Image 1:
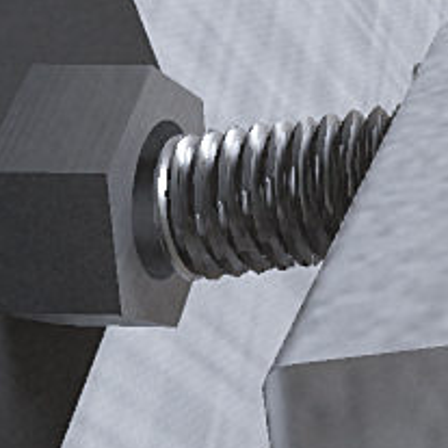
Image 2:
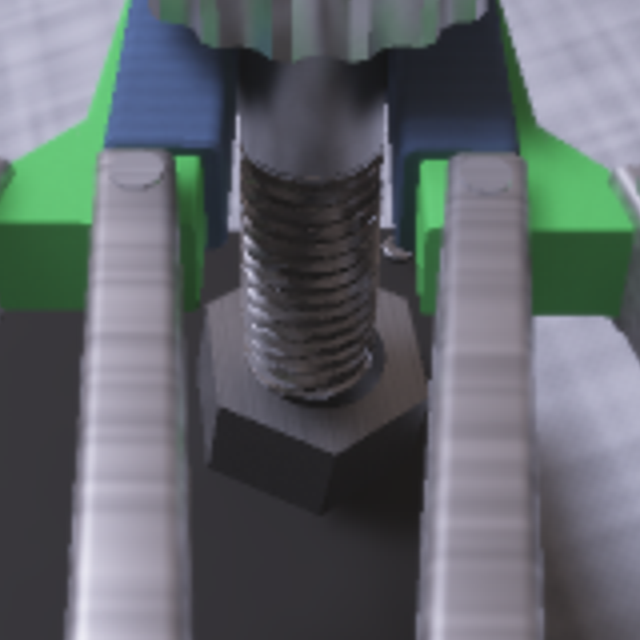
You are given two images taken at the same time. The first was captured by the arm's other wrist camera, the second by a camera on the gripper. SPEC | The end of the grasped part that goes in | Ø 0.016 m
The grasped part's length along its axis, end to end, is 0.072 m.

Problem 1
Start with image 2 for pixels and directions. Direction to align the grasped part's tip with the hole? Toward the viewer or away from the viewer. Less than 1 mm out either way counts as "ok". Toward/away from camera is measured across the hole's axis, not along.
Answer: Away
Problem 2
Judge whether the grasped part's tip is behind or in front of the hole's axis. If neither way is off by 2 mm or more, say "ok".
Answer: In front
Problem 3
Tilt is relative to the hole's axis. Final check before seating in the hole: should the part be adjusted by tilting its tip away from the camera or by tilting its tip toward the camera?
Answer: It should be adjusted by tilting its tip 3° away from the camera.
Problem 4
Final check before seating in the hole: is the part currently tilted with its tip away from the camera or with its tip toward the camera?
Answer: It is tilted with its tip 3° toward the camera.
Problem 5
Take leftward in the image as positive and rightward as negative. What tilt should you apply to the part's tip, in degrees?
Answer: 8°
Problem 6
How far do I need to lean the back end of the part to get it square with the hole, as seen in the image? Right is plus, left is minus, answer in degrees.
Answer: 8°
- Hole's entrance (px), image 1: x=165, y=199
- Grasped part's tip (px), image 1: x=183, y=208
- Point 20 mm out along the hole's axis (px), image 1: x=347, y=203
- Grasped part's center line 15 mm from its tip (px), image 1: x=321, y=189
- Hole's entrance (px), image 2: x=316, y=349
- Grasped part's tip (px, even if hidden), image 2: x=308, y=351
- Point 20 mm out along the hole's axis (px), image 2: x=341, y=242
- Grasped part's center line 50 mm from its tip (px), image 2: x=313, y=13
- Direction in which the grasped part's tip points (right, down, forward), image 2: [-0.01, 0.80, 0.59]
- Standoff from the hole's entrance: 3.2 mm
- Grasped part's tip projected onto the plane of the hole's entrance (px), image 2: x=305, y=367
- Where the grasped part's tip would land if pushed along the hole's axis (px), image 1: x=153, y=207
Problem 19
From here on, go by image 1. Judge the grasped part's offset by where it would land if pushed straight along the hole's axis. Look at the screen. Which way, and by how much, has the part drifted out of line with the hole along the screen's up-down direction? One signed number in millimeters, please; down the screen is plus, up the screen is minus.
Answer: +0.8 mm
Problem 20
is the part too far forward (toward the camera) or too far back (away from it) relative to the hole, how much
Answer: too far forward, 3.0 mm
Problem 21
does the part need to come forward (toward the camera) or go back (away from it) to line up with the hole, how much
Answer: back, 3.0 mm
